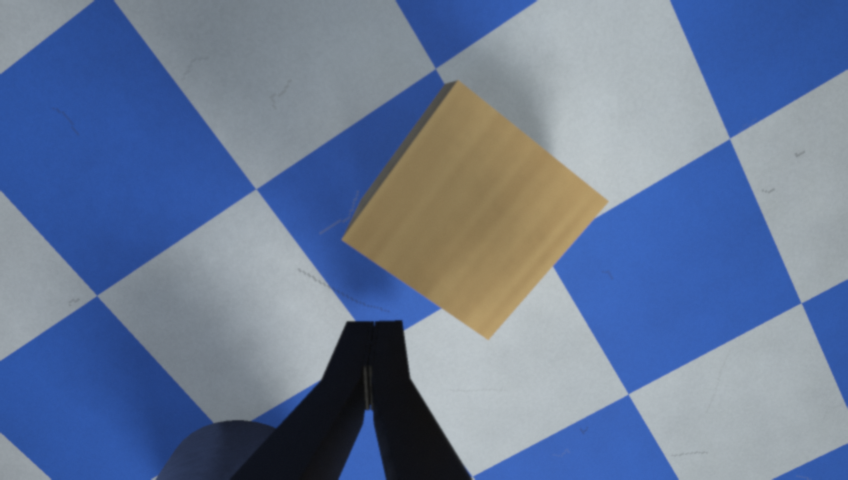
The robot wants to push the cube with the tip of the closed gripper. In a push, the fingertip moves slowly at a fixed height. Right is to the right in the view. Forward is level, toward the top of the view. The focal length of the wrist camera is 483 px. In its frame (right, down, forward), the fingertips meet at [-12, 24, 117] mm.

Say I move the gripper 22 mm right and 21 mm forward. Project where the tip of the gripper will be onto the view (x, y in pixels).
[466, 258]

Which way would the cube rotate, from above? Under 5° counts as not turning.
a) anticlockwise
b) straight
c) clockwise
a

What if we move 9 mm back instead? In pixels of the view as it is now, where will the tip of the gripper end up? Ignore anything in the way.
[376, 374]

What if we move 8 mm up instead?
[372, 358]
